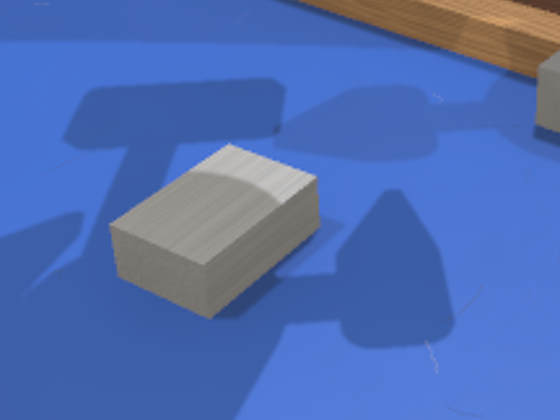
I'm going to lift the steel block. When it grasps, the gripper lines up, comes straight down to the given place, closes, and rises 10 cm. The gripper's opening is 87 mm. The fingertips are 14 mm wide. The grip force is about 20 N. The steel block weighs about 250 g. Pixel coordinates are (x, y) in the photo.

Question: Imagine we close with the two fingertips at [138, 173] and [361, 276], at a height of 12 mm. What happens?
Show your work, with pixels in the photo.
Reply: Way in: clear.
The fingers overlap it by 6 mm from their tips.
Width at the pads: 34 mm
Once gripped, the pads press on it head-on.
Weight: about 250 g
Center of mass: [219, 225], 2 mm horizontally from the middle of where it's gripped
The pads can hold that.
Answer: It's held firmly, and lifts cleanly.
